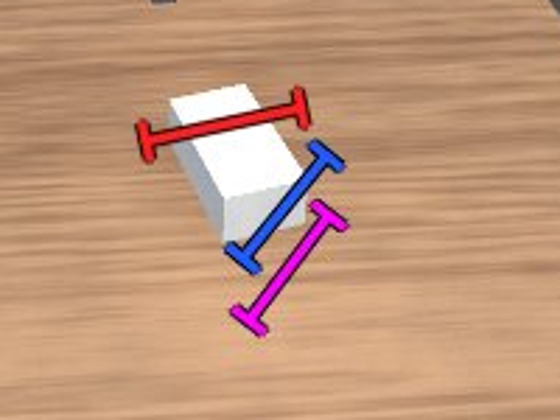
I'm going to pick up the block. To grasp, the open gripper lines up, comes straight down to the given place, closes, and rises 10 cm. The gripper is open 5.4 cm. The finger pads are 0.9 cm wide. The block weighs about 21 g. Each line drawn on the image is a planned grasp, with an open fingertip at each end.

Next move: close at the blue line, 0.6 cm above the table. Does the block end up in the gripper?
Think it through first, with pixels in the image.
Open fingertips: (242, 258) and (326, 155)
Way in: clear.
The fingers overlap it by 1.2 cm from their tips.
They only catch its edge, so the first finger pushes it aside.
Answer: No.
